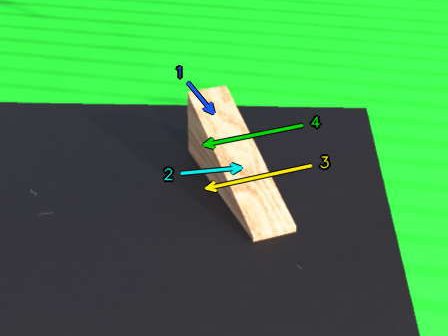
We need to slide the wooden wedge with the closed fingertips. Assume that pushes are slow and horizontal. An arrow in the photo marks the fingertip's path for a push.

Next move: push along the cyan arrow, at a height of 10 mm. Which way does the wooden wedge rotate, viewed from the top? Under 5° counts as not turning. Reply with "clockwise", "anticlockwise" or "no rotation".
anticlockwise
